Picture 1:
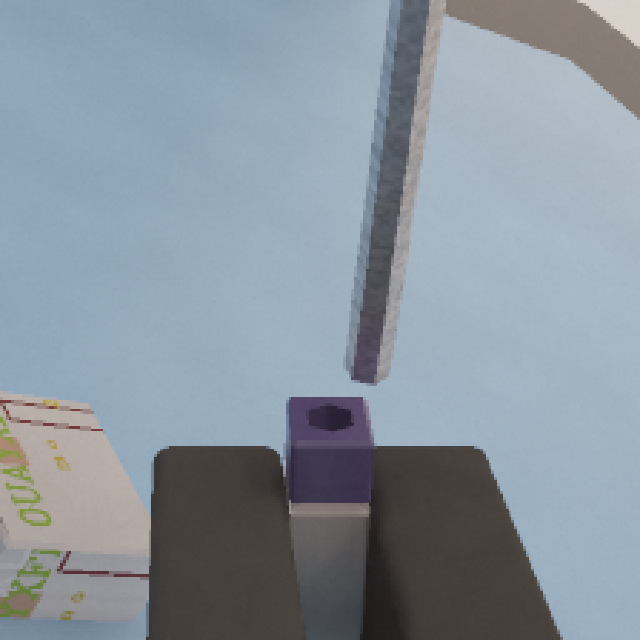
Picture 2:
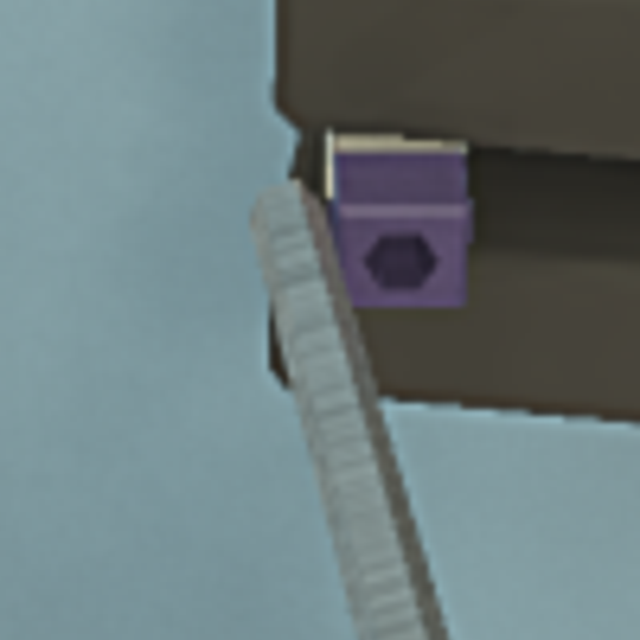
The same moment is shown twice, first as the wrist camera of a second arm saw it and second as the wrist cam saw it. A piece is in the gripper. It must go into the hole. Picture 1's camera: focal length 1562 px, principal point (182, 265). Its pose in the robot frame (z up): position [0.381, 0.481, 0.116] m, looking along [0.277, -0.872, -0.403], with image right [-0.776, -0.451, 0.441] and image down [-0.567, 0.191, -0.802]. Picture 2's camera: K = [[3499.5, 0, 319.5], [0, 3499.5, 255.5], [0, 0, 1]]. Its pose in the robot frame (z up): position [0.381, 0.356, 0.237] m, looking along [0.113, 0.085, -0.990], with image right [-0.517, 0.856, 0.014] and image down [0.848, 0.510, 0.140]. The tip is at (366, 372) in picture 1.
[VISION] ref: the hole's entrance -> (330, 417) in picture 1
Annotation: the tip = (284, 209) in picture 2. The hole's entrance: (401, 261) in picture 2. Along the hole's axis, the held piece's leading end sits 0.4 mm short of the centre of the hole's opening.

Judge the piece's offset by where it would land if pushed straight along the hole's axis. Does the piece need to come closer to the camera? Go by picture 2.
No.
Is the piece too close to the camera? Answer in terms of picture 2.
Yes.
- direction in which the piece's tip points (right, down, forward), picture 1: [-0.04, 0.82, 0.57]
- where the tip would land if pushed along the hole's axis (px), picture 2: (284, 205)
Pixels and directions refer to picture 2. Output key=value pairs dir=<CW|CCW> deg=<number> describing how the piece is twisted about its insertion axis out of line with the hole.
dir=CCW deg=15
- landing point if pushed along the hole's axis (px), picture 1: (366, 376)
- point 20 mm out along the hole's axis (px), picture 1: (342, 176)
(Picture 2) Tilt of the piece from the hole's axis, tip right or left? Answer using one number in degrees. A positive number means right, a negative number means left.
-8
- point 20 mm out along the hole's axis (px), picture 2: (418, 510)
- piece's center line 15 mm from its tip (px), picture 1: (388, 213)
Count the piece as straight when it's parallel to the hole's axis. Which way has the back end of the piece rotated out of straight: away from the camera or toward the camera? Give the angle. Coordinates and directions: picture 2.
Toward the camera, 2°
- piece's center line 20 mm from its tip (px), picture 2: (348, 439)
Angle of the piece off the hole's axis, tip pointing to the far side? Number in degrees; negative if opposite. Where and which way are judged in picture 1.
+7
